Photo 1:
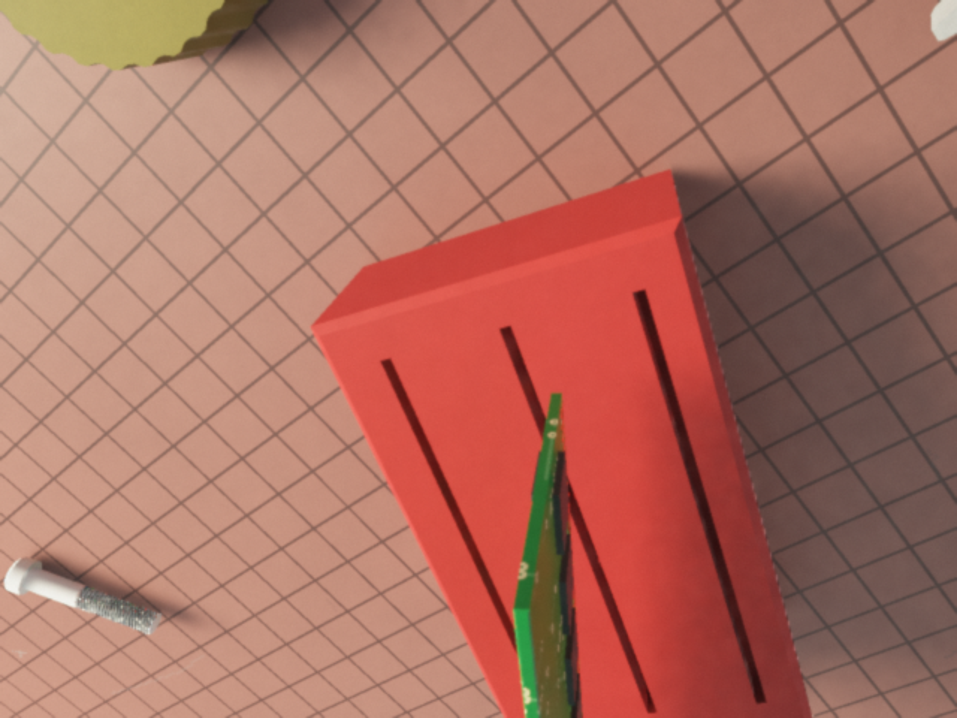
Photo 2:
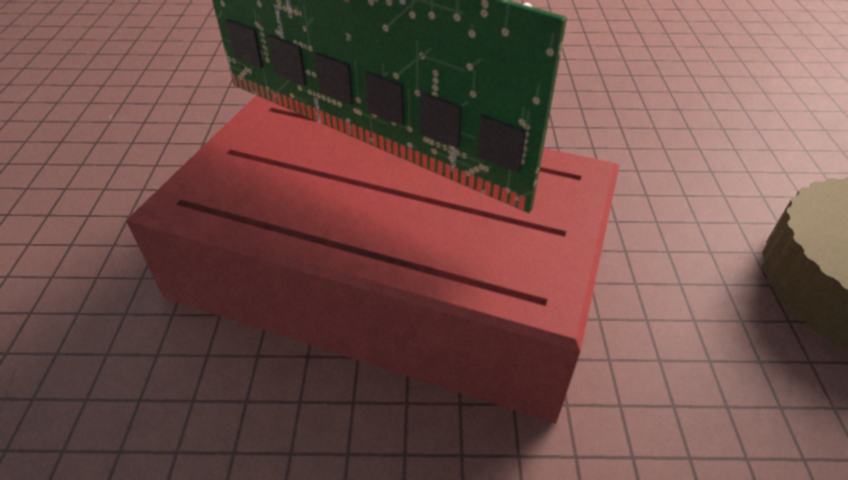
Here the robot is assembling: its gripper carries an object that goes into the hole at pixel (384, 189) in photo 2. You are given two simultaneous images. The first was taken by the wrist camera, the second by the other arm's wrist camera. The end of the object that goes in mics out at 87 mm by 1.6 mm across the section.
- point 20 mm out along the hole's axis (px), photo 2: (380, 119)
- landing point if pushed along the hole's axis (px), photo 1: (575, 574)
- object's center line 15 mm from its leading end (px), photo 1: (565, 691)
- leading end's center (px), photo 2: (365, 140)
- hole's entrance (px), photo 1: (588, 544)
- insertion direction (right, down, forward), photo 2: [-0.01, 0.70, 0.71]
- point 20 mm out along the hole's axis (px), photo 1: (582, 633)
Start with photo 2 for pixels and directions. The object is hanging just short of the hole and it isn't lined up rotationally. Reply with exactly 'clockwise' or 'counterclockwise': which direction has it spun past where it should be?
clockwise
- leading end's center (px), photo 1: (571, 616)
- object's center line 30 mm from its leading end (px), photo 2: (355, 17)
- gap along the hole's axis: 9.9 mm
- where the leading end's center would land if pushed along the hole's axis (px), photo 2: (368, 173)
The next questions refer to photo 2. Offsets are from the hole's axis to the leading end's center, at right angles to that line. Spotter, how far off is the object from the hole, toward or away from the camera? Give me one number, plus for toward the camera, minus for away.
-6.5 mm
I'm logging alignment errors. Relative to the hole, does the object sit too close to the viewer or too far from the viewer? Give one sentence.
It sits too far from the viewer.
